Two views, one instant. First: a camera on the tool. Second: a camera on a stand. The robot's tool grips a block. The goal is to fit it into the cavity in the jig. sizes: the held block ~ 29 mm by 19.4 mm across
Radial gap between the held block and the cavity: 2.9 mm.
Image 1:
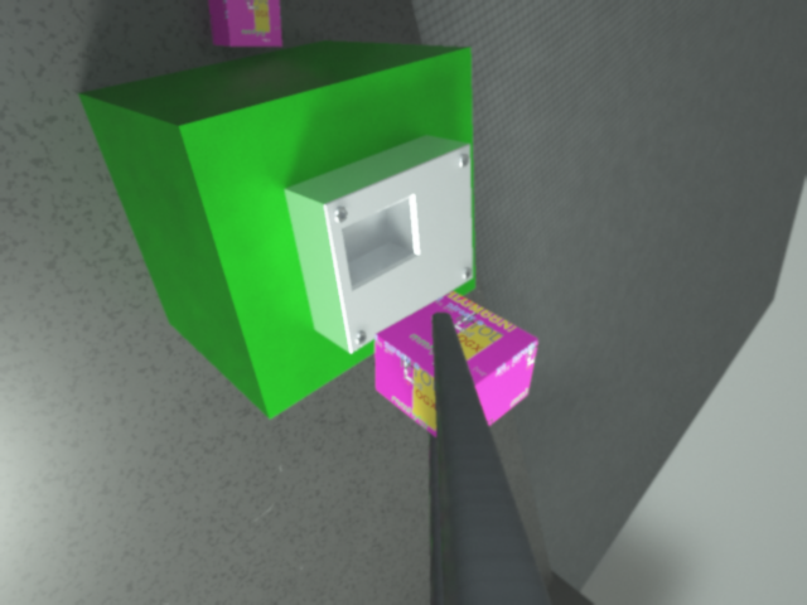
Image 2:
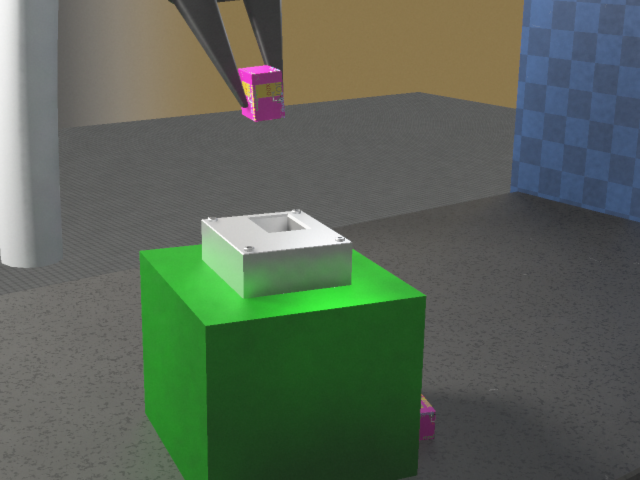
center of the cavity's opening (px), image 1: [383, 242]
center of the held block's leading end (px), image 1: [414, 338]
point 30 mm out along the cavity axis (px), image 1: [438, 265]
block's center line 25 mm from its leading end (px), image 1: [484, 385]
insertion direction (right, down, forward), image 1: [-0.67, -0.34, 0.66]
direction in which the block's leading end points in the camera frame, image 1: [-0.67, -0.42, 0.61]
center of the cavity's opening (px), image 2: [278, 222]
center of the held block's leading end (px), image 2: [263, 116]
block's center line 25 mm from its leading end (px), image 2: [260, 76]
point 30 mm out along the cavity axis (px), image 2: [279, 175]
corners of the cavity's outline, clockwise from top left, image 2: [249, 217], [287, 214], [309, 228], [269, 232]
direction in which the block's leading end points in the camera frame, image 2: [0.07, 0.95, 0.31]
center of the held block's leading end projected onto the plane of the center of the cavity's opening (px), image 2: [263, 206]
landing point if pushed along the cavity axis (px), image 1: [296, 272]

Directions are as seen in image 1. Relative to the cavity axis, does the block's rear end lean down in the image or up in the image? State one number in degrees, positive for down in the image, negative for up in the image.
4

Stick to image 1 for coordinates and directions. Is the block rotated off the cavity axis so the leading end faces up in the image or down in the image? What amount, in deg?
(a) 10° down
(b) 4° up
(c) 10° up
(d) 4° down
b

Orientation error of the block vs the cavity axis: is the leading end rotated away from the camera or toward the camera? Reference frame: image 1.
toward

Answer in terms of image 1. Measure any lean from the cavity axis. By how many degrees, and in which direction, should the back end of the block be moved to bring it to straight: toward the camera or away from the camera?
4°, toward the camera

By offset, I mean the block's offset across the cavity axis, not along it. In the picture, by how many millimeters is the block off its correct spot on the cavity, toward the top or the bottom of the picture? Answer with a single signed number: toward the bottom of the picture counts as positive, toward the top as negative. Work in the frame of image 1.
+24.1 mm

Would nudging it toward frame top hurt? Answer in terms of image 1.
No

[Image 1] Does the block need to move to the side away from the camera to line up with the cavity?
Yes

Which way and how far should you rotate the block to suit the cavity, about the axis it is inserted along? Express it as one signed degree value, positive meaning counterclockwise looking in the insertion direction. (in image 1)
+3°

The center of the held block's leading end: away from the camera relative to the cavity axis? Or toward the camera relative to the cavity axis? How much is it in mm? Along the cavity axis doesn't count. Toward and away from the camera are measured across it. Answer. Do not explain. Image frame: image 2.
away, 39.3 mm

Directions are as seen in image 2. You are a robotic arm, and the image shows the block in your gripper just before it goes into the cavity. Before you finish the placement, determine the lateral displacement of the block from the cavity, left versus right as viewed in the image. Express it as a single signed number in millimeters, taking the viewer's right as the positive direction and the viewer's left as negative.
-9.8 mm

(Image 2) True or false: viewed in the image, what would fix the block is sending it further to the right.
True

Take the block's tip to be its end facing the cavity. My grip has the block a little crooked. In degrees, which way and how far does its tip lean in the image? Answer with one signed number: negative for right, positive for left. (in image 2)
-5°

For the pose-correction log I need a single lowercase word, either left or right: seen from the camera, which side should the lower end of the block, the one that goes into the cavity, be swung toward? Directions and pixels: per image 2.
left
